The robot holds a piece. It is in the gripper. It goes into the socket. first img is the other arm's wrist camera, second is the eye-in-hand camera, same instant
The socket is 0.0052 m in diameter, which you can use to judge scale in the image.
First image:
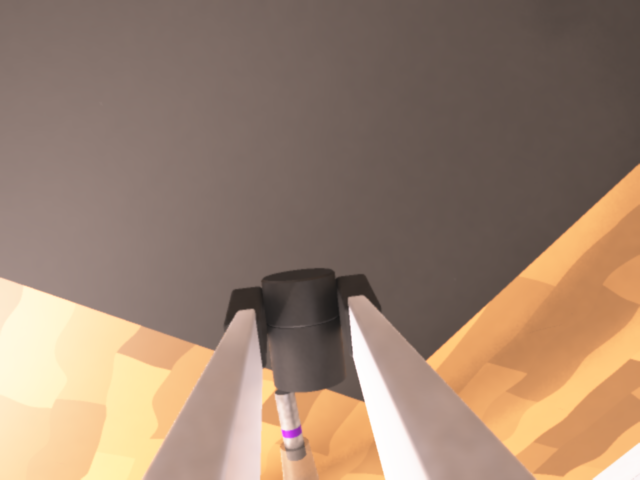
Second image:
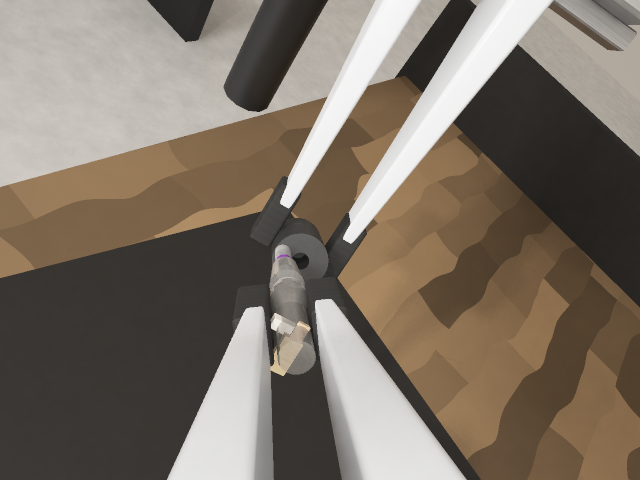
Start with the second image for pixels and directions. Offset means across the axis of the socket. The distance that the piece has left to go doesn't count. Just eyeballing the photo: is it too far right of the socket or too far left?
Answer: It's too far left.
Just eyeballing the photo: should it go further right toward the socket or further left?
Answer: It should go further right.
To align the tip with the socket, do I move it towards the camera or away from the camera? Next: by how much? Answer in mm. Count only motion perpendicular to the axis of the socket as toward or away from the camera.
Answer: 4.0 mm away
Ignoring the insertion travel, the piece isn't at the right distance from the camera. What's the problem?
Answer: It's too close to the camera.
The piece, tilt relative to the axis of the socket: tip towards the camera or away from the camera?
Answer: Towards
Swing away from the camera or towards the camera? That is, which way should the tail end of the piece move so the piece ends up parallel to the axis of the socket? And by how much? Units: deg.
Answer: 5° towards
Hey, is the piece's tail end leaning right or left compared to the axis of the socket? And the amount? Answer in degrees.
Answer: 0°
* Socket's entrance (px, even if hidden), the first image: (310, 379)
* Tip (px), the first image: (284, 390)
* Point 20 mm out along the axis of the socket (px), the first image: (320, 463)
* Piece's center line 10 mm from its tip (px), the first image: (292, 431)
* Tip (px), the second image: (282, 251)
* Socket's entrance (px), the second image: (300, 261)
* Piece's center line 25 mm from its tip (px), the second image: (287, 286)
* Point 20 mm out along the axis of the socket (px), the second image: (304, 282)
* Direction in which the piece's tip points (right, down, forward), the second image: [-0.11, -0.31, 0.94]
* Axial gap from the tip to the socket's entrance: 1.8 mm
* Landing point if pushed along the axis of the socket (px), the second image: (282, 250)
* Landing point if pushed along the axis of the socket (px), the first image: (283, 383)
